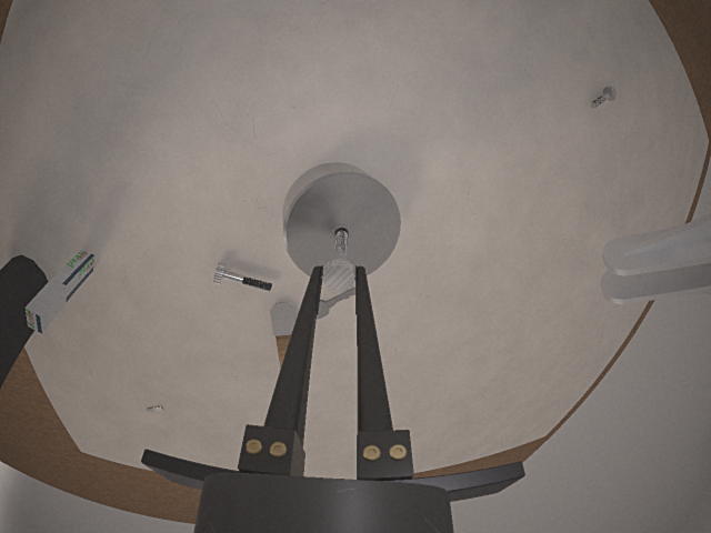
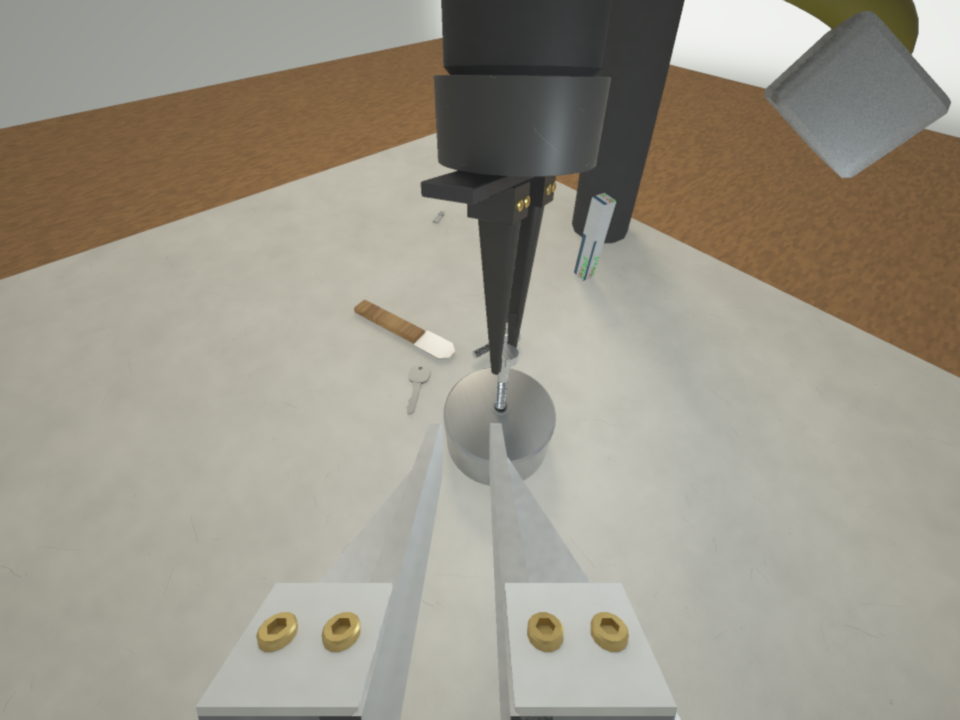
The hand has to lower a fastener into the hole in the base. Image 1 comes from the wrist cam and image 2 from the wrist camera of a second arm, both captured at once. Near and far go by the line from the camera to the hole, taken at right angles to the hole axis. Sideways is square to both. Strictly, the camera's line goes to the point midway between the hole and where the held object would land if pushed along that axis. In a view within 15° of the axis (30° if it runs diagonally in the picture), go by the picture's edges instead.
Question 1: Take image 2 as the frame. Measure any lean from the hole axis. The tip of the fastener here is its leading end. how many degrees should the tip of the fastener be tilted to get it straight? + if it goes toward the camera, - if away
-15°
